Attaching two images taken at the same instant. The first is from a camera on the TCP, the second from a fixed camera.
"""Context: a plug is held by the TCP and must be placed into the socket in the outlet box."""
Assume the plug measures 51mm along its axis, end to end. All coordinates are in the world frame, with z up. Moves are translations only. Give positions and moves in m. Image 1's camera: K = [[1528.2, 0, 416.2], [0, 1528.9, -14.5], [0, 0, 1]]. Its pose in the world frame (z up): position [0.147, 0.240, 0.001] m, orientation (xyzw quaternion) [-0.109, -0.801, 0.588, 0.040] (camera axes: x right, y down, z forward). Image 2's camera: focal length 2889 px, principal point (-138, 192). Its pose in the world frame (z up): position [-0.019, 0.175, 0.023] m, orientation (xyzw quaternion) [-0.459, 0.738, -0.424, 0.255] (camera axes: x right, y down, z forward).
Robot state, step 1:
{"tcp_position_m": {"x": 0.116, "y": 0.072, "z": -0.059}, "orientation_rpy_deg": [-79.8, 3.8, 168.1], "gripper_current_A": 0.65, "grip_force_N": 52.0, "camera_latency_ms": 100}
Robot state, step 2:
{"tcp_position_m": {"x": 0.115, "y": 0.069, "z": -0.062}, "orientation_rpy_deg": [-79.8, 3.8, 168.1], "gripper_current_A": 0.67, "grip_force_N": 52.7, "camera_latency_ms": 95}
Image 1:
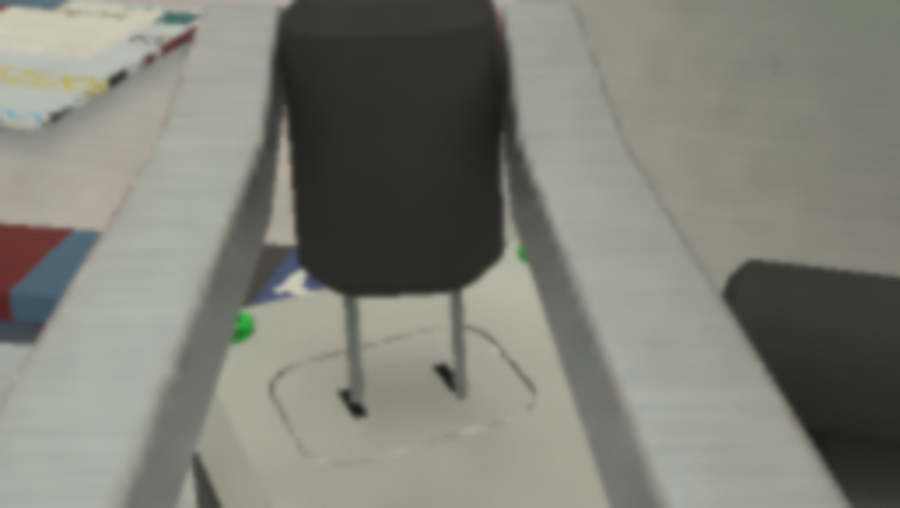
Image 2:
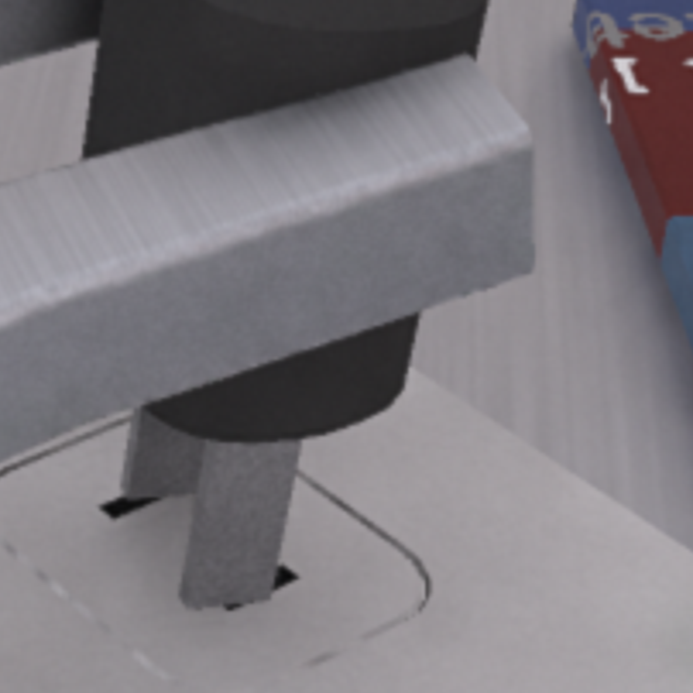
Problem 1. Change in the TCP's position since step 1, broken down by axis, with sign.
{"x": -0.001, "y": -0.003, "z": -0.003}
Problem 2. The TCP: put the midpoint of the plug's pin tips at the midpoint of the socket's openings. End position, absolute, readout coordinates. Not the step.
{"x": 0.116, "y": 0.068, "z": -0.062}
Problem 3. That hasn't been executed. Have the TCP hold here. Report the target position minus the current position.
{"x": 0.000, "y": 0.000, "z": 0.000}
